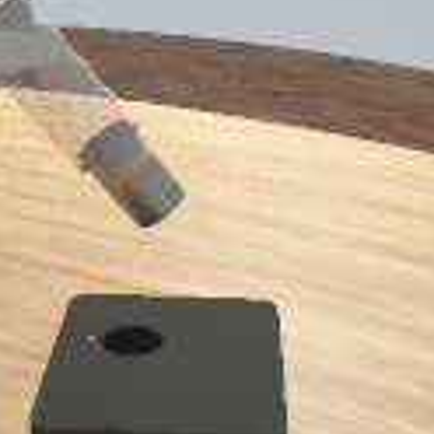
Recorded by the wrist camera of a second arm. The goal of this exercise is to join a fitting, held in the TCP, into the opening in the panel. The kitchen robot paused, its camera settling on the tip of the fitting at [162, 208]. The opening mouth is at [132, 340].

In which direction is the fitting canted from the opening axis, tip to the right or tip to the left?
right

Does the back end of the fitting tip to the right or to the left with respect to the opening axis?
left

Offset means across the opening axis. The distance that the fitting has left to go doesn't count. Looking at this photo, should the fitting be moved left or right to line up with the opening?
It should be moved left.

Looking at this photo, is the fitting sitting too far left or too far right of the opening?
It's sitting too far right.

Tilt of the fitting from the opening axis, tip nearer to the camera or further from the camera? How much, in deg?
further, 2°
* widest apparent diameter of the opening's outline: 61 px
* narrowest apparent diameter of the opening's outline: 30 px
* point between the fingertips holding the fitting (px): [42, 61]
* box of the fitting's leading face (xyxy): [139, 189, 184, 228]
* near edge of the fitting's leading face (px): [163, 219]
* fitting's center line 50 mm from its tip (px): [27, 56]
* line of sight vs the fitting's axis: 71°
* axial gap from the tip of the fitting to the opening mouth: 36.1 mm
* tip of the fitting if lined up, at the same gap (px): [129, 211]
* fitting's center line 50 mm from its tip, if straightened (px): [159, 7]
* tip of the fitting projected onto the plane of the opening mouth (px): [162, 336]
